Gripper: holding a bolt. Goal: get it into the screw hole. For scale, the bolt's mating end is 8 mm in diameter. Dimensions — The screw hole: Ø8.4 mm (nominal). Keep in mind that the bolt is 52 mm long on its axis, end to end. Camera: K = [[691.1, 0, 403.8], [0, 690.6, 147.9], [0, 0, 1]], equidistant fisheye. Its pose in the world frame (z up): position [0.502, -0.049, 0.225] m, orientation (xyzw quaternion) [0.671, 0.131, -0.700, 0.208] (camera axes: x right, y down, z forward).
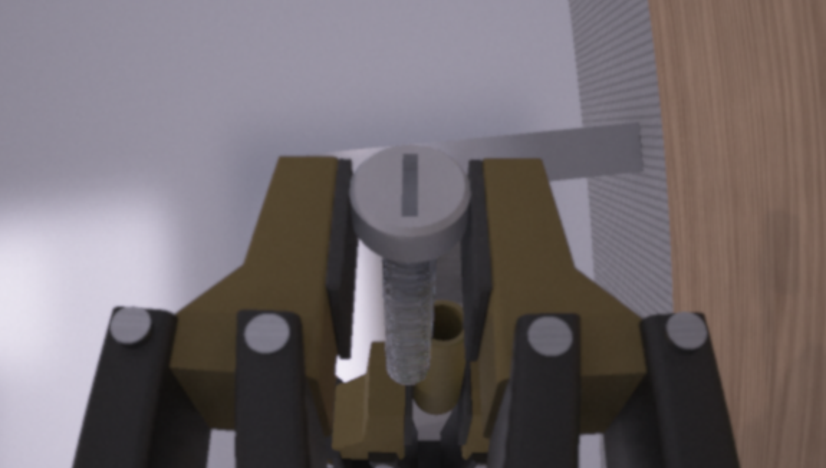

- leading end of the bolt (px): (408, 366)
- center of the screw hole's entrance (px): (443, 322)
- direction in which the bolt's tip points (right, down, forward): [0.00, 0.69, 0.72]
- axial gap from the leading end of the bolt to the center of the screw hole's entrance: 2.2 mm
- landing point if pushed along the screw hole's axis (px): (408, 371)
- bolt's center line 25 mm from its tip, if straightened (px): (408, 296)
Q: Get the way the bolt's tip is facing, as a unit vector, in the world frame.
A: [-0.31, -0.94, 0.11]
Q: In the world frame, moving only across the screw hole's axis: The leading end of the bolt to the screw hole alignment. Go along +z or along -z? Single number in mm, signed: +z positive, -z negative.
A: -7.1
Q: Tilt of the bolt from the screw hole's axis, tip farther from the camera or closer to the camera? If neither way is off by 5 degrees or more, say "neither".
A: neither
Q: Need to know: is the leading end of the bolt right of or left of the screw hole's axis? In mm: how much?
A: 6.1 mm left
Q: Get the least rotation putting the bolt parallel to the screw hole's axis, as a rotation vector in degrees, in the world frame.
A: [0, 0, 0]
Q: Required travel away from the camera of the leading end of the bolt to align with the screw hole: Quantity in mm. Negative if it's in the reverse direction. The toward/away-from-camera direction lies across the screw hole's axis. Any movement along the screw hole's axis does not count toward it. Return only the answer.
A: 11.1
